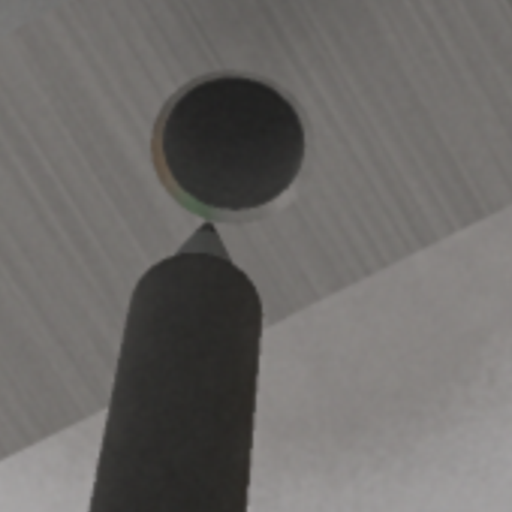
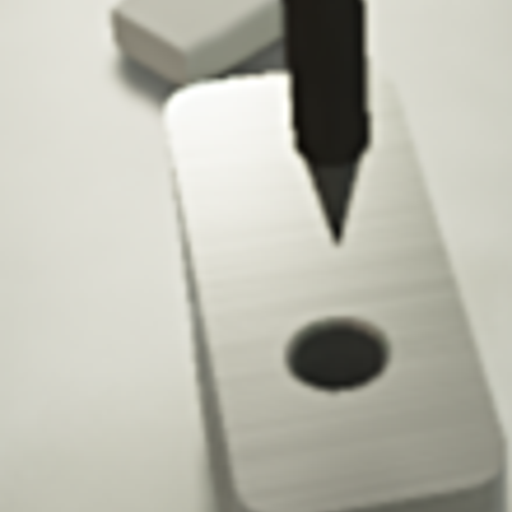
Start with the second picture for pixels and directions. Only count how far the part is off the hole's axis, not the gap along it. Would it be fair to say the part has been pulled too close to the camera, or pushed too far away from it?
pushed
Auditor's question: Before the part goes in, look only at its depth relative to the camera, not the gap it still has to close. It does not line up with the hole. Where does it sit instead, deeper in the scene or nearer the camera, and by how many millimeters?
Deeper in the scene, 0.8 mm
